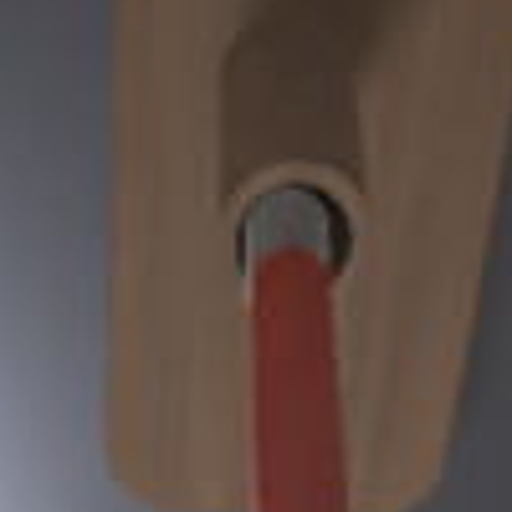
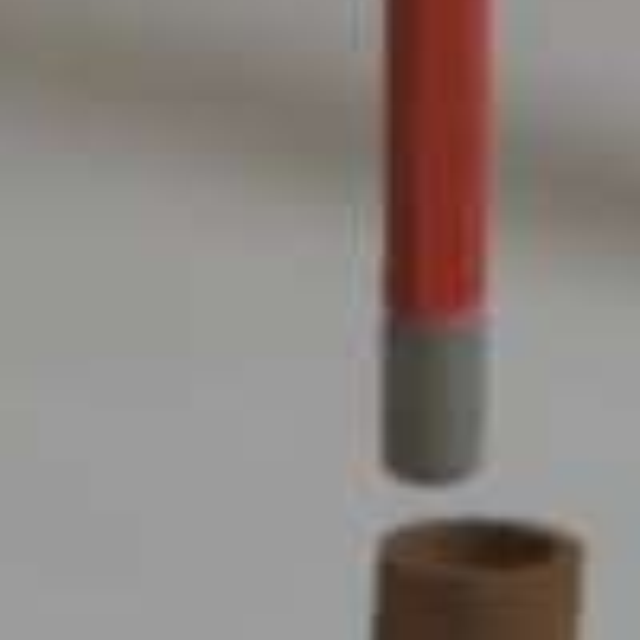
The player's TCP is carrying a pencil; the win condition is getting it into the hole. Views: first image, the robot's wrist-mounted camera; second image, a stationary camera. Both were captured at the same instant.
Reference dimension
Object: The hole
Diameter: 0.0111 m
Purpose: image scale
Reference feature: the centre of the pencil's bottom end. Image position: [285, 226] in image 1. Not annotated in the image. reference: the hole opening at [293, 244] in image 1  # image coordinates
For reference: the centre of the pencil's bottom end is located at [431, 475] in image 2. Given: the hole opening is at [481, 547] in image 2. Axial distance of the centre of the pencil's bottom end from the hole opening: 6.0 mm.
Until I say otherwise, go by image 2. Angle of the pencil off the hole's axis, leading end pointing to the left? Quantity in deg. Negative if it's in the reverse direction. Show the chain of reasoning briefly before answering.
Leading end at [431, 475]
30 mm back along its center line: [436, 75]
If it were straight, that would be at [459, 74]
The difference has a component of 22.2 px to the left
At about 14.34 px/mm, that's 22.2 / 14.34 = 1.5 mm
Its rear end leans asin(1.5 / 30) = 3° that way, so its leading end points to the right
Answer: -3
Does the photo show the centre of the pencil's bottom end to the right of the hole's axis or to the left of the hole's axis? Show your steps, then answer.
Leading end at [431, 475], hole at [481, 547]
Gap along the axis ≈ 6.0 mm
Pushed straight in, it lands at [426, 553]
Its miss has a component of 54.6 px to the left
Scale that way ≈ 14.14 px/mm
Offset = 54.6 / 14.14 = 3.9 mm
Answer: Left
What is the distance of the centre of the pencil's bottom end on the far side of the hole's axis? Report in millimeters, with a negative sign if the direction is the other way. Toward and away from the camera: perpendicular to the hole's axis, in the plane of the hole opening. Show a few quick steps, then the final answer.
Image 2: leading end at [431, 475], hole at [481, 547]
Image 1: leading end at [285, 226], hole at [293, 244]
Let g be the gap along the axis, d the offset away from image 2's camera, and s the offset to the right in image 2
s ≈ -3.9 mm
In image 2 it looks 5.1 mm out along the axis: 0.95 g + 0.31 d = 5.1
In image 1 it looks -0.6 mm across the axis (right is positive): 0.95 d - 0.33 s = -0.6
Solving: g = 6.0 mm, d = -2.0 mm
Answer: -2.0
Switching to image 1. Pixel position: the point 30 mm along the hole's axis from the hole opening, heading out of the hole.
[300, 407]
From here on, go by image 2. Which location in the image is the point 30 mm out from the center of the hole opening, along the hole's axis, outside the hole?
[509, 150]
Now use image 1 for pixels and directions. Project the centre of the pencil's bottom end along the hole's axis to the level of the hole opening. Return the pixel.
[284, 197]
